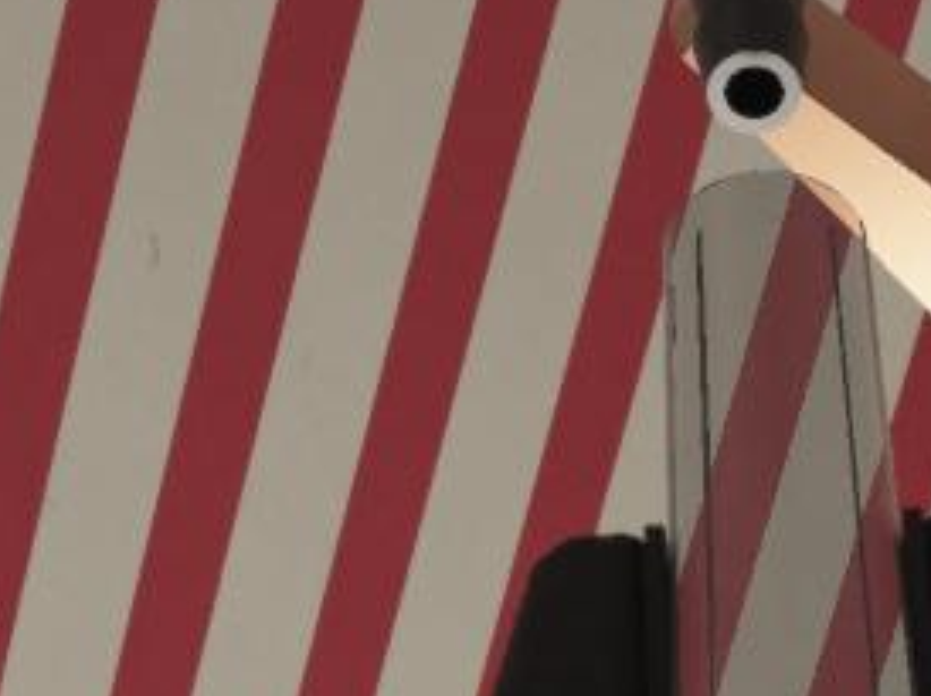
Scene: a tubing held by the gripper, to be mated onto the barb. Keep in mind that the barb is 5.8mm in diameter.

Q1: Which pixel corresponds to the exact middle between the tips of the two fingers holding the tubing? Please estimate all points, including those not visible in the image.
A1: [786, 557]
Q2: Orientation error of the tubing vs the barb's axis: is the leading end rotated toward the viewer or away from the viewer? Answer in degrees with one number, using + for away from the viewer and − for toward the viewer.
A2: -8
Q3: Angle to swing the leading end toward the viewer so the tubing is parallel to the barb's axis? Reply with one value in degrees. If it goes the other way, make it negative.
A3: -8
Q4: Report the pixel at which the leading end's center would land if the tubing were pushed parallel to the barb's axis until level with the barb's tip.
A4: [757, 122]
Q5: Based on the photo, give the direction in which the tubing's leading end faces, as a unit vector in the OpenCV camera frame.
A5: [-0.09, -0.67, 0.73]
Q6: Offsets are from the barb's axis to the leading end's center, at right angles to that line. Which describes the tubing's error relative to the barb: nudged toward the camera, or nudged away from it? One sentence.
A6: It's nudged away from the camera.
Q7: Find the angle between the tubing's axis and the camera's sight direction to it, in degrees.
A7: 40°
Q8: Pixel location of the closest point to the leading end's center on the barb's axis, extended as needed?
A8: [761, 215]
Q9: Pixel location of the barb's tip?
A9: [754, 92]
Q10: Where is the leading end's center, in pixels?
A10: [765, 246]
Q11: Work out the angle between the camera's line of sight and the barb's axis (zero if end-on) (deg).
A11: 29°
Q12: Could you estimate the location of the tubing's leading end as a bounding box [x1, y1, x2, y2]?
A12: [663, 166, 866, 322]
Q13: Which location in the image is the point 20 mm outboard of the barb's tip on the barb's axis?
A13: [768, 324]
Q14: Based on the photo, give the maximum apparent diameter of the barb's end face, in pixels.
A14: 94 px
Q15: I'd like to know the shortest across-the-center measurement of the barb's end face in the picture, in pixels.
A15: 82 px
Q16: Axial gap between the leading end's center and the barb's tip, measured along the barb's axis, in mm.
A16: 11.3 mm
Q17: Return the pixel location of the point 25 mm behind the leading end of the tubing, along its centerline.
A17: [793, 676]
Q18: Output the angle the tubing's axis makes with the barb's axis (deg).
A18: 8°
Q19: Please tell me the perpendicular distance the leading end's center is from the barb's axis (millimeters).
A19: 1.6 mm
